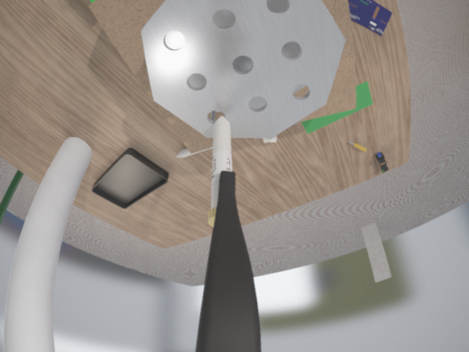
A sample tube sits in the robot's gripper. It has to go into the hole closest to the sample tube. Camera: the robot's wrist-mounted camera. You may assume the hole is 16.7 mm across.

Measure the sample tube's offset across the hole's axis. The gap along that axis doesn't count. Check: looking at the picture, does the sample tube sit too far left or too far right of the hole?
Too far right
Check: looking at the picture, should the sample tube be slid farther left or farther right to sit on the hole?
Farther left
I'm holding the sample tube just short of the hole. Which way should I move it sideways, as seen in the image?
Left.
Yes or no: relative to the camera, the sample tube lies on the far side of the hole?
No
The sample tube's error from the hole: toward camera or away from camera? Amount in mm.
Toward camera, 1.8 mm.
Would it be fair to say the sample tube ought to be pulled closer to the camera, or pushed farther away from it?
pushed
